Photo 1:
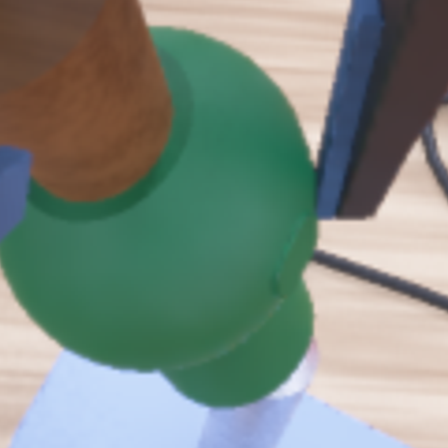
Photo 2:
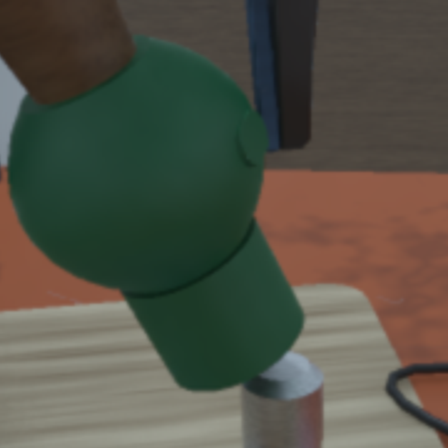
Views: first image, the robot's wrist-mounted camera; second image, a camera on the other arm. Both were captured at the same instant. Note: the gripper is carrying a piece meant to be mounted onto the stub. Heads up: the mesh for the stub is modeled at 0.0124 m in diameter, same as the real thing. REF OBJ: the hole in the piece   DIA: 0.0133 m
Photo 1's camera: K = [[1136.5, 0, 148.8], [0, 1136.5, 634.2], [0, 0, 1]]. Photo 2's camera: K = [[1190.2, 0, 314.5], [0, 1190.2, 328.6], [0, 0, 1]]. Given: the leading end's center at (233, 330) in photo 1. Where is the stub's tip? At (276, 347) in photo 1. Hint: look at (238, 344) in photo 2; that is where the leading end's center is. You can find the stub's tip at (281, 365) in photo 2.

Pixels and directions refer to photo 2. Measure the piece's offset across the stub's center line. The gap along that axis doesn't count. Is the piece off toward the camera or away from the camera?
toward the camera
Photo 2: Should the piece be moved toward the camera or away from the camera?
away from the camera
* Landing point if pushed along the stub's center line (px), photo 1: (229, 344)
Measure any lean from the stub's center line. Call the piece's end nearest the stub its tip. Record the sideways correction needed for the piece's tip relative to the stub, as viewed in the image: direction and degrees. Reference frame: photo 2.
Left, 24°
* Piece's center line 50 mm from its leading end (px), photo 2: (64, 37)
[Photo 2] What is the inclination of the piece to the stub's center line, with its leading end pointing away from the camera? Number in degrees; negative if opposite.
4
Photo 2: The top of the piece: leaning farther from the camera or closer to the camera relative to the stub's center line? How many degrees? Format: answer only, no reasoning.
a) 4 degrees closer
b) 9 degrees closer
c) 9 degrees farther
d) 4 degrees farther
a
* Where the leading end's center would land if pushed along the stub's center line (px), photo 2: (239, 369)
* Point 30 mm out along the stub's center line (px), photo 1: (324, 231)
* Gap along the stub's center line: 4.3 mm
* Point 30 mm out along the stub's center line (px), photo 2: (278, 174)
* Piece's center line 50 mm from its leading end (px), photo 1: (76, 95)
